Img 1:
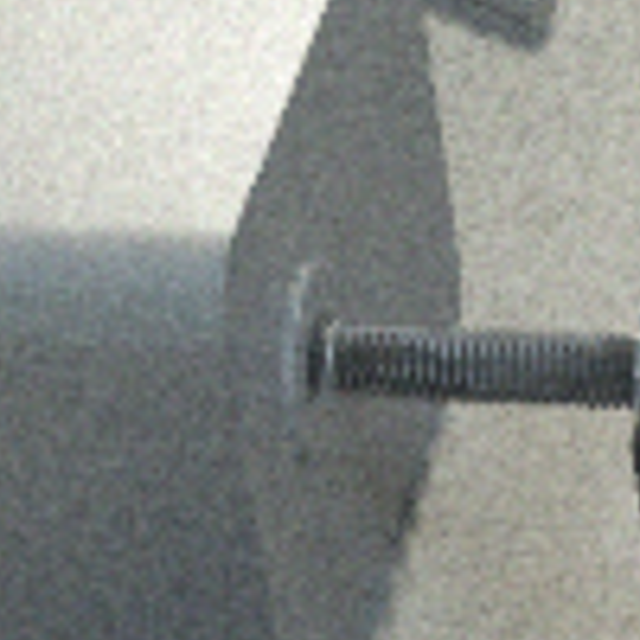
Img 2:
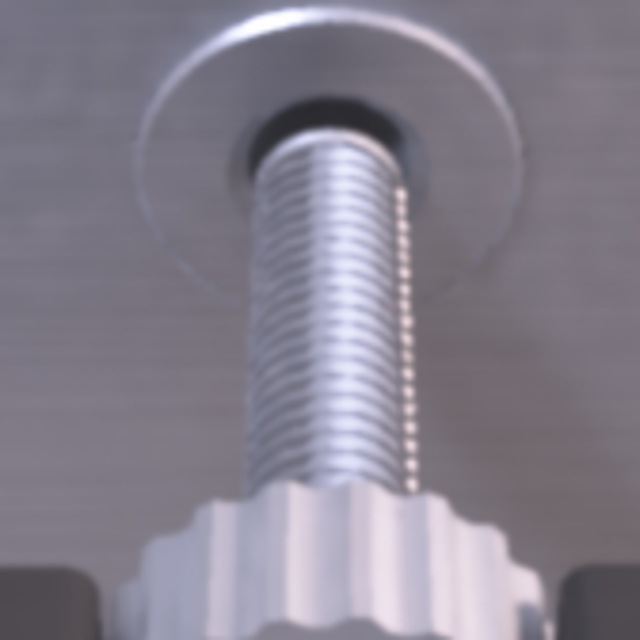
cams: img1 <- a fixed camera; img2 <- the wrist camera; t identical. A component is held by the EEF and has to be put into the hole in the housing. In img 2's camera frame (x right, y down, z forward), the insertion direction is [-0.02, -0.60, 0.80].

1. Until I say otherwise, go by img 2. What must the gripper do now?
It's lined up and straight, so slide it straight in.
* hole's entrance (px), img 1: [321, 362]
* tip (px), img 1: [334, 360]
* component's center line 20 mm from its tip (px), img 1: [530, 367]
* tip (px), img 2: [328, 186]
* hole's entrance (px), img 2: [329, 176]
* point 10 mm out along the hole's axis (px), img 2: [329, 295]
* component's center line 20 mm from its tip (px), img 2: [329, 444]
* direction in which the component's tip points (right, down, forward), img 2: [-0.02, -0.60, 0.80]
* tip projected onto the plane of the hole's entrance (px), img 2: [328, 171]
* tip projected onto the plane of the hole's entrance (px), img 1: [321, 360]
